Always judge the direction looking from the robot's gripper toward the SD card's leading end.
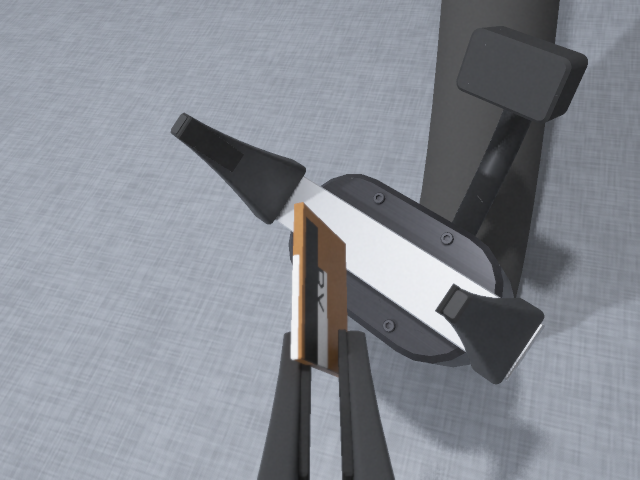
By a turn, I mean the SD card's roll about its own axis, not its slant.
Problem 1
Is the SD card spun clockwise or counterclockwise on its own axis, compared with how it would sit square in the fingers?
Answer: counterclockwise
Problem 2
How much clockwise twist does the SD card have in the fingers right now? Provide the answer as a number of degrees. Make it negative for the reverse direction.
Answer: -23.1
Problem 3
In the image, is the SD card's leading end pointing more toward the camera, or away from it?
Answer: away
